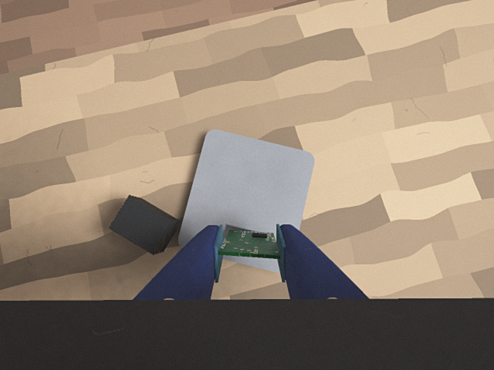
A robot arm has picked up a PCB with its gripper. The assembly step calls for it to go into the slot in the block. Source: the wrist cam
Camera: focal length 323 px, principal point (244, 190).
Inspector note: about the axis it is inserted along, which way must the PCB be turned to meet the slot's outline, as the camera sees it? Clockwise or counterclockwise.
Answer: clockwise

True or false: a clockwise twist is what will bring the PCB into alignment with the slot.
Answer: True

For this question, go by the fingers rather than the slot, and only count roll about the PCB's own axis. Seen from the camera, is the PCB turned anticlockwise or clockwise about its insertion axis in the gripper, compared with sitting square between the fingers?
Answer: Clockwise

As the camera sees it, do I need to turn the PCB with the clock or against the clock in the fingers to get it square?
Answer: against

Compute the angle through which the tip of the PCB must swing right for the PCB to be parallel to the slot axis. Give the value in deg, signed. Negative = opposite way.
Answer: -2

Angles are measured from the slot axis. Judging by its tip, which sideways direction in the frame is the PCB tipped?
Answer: Right

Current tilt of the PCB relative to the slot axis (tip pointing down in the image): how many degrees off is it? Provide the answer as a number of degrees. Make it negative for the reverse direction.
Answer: -9

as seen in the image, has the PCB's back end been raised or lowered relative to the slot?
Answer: it's been lowered.

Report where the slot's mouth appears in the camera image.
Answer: (247, 232)

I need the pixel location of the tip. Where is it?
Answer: (251, 232)

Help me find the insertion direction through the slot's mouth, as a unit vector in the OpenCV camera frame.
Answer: [0.00, 0.11, 0.99]

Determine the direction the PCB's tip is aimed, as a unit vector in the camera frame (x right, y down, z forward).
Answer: [0.04, -0.04, 1.00]

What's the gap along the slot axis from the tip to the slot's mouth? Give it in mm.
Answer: Hard to tell when looking along the axis: about 0 to 19 mm. A look from the side would settle it.

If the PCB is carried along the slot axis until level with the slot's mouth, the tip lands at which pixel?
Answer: (251, 232)

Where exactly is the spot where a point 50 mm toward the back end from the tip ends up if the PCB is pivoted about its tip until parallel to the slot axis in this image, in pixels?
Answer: (254, 234)
